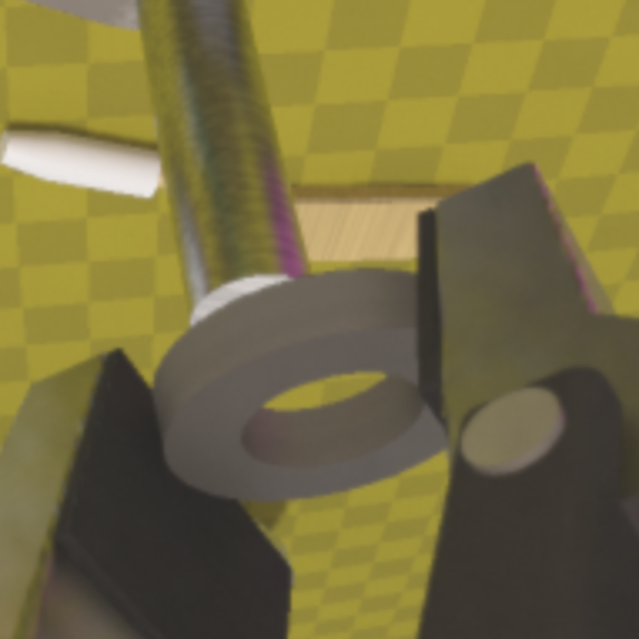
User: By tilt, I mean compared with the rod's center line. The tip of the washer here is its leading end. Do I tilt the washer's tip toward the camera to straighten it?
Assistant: No.
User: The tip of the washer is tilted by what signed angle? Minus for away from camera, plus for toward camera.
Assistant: +2°
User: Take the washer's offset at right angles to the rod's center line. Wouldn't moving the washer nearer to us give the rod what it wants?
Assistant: No
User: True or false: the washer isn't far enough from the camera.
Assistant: True
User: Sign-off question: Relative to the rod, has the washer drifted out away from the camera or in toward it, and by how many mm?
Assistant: In toward the camera, 9.0 mm
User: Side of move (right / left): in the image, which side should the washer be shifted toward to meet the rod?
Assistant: Left
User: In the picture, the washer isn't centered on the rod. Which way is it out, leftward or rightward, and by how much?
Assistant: Rightward, 3.4 mm
